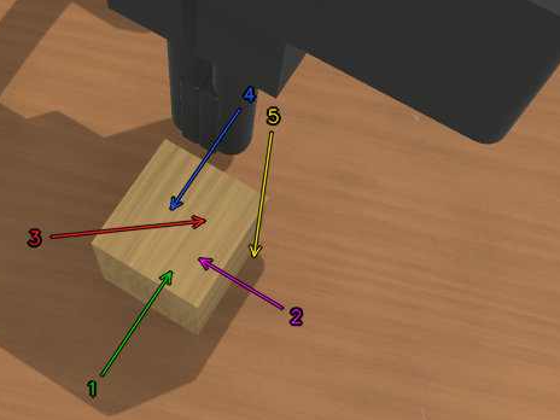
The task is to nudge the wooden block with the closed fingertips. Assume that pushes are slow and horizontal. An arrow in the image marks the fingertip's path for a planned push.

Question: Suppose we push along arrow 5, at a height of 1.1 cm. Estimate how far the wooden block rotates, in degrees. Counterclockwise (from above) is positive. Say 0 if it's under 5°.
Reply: -35
